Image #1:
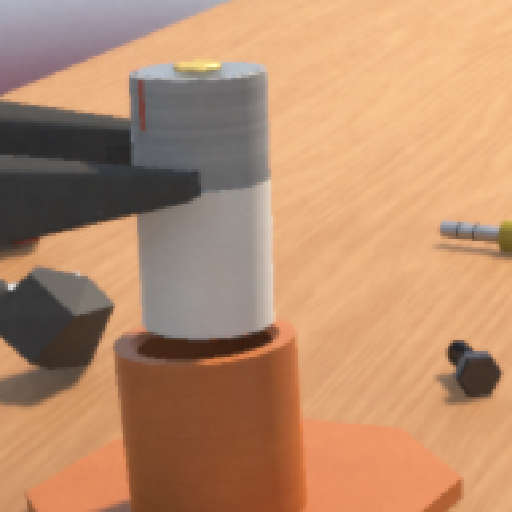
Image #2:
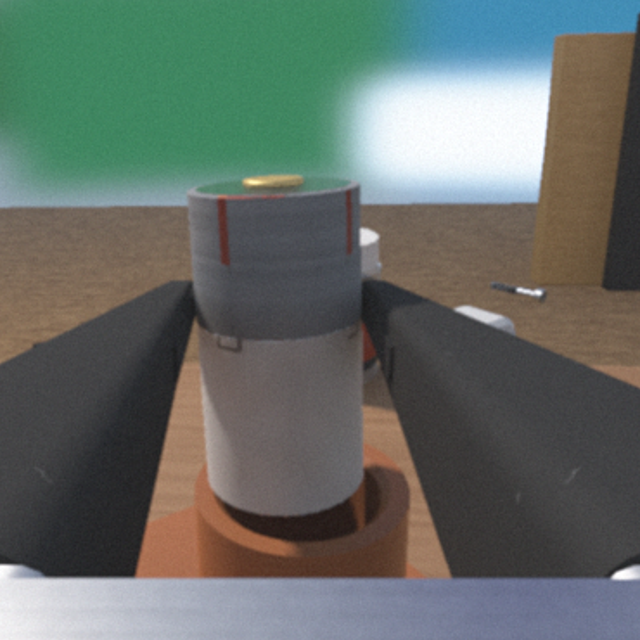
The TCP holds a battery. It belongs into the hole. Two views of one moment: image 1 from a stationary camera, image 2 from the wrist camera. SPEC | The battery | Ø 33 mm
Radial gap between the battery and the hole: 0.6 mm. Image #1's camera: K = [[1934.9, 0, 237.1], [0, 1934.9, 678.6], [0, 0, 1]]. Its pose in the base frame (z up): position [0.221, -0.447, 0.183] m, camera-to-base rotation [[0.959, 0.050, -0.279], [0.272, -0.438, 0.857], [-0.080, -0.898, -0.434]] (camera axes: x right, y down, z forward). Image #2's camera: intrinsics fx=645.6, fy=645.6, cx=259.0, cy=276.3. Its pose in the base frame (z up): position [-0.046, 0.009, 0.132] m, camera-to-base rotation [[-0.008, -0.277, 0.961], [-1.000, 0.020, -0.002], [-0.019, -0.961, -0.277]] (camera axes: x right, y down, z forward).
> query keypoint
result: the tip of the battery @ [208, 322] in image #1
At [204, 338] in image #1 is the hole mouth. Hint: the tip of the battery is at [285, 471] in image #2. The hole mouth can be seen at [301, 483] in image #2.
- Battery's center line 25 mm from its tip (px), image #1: [204, 222]
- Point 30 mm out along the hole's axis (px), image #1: [193, 217]
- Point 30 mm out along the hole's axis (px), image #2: [301, 353]
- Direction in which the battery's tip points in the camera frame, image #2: [0.05, 0.97, 0.24]
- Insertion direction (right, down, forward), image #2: [0.02, 0.96, 0.28]
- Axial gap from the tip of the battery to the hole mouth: 2.9 mm
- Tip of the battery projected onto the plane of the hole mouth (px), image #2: [285, 482]
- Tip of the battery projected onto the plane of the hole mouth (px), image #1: [209, 334]

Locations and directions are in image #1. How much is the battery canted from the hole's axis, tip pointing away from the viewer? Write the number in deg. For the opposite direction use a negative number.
-1

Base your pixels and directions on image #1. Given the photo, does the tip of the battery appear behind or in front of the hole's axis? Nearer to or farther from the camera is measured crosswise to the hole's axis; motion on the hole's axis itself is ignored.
Behind

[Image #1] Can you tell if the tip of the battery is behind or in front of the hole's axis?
Behind

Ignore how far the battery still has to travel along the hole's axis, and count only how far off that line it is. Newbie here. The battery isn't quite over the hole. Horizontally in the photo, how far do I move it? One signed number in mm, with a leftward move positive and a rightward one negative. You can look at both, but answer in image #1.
+1.4 mm

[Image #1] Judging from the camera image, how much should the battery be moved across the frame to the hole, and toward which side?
1.4 mm toward the left

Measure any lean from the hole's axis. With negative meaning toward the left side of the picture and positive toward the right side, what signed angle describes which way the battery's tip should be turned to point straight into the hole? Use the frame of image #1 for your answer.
+3°

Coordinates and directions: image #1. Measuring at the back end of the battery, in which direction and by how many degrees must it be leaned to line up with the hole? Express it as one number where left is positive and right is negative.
+3°

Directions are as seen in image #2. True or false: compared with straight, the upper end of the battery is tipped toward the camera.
False
